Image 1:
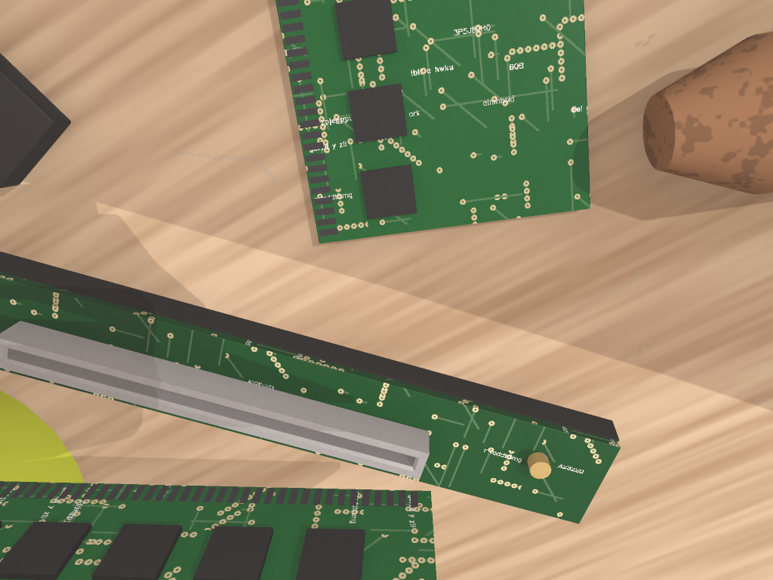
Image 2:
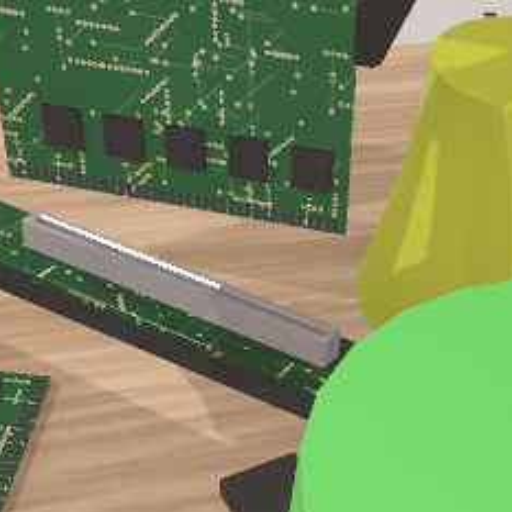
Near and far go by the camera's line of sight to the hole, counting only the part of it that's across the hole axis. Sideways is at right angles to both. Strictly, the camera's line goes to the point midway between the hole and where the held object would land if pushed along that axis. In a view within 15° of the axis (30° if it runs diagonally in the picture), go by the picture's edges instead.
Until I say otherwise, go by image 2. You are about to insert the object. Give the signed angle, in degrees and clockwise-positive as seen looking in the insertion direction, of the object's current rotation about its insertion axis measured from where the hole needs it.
-15°
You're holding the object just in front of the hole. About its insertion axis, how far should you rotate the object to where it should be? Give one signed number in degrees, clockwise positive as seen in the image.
+15°
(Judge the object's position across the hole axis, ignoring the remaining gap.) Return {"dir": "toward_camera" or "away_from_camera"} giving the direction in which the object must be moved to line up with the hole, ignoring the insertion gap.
{"dir": "toward_camera"}
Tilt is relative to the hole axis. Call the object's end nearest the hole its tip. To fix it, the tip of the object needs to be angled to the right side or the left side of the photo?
It needs to be angled to the left side.
